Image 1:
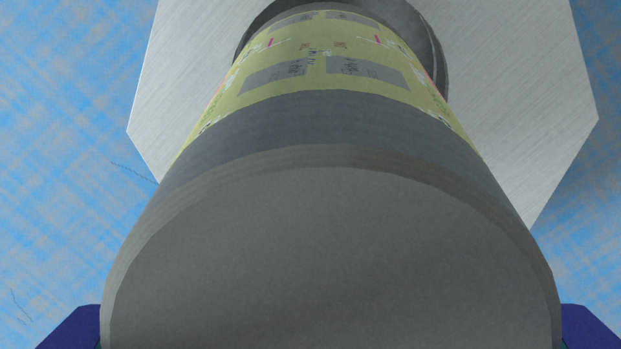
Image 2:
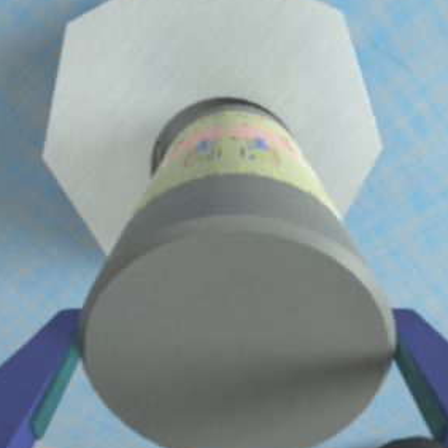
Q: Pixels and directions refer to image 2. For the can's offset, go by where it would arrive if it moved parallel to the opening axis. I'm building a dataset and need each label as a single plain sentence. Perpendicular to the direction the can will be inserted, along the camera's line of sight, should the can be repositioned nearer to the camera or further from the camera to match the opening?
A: It should be repositioned further from the camera.
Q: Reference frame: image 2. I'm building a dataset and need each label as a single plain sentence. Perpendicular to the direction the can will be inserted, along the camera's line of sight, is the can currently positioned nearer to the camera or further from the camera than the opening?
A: It is positioned nearer to the camera.
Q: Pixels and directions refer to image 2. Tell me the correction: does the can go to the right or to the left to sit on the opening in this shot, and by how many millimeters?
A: To the left, 3.9 millimeters
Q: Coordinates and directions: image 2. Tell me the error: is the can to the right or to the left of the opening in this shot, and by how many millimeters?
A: To the right, 3.9 millimeters
